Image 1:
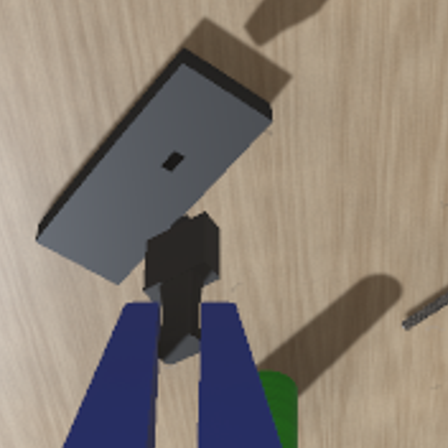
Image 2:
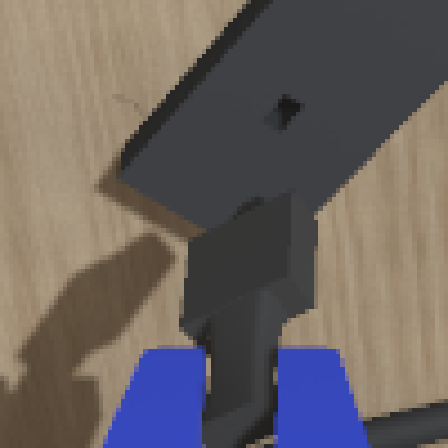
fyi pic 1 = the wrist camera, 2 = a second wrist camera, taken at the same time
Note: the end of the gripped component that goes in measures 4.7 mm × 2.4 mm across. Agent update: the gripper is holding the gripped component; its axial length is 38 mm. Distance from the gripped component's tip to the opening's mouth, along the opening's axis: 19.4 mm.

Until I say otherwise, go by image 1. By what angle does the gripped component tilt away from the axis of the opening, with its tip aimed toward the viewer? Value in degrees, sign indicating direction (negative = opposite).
0
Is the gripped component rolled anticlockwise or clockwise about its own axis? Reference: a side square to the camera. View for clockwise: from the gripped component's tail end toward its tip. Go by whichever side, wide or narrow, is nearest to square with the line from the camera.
anticlockwise
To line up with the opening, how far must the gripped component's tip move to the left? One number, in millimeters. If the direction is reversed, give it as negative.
2.7
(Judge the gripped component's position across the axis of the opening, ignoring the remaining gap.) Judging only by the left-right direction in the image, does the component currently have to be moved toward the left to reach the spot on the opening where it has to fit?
Yes
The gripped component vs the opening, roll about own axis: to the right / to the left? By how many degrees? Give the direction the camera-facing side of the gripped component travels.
Can't tell exactly from this view: probably between 9 degrees left and 25 degrees right. A closer look or another angle would help.
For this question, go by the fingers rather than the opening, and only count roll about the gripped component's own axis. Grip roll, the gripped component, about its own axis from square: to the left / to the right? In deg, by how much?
Can't tell exactly from this view: somewhere between 56 degrees left and 21 degrees left. I'd look again from closer, or from another side.
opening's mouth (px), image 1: [172, 161]
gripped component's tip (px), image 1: [183, 217]
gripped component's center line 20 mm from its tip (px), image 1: [181, 282]
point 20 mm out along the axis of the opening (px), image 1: [170, 217]
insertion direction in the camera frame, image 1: [-0.01, -0.72, 0.69]
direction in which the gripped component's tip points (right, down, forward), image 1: [-0.01, -0.72, 0.69]
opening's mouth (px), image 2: [282, 113]
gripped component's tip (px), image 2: [254, 201]
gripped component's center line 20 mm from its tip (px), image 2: [247, 313]
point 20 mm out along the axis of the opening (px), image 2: [277, 209]
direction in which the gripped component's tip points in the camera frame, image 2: [0.01, -0.70, 0.71]
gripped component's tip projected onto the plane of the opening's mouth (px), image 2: [261, 109]
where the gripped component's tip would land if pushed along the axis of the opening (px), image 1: [185, 163]
